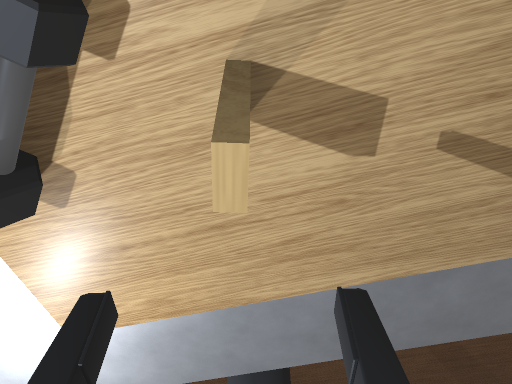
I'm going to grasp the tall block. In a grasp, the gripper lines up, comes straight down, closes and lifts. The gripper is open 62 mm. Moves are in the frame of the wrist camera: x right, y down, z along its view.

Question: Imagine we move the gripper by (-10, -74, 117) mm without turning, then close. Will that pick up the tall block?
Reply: Yes.

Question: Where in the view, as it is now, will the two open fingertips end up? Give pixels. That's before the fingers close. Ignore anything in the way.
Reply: (168, 116) and (276, 114)

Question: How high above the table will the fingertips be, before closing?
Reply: 76 mm
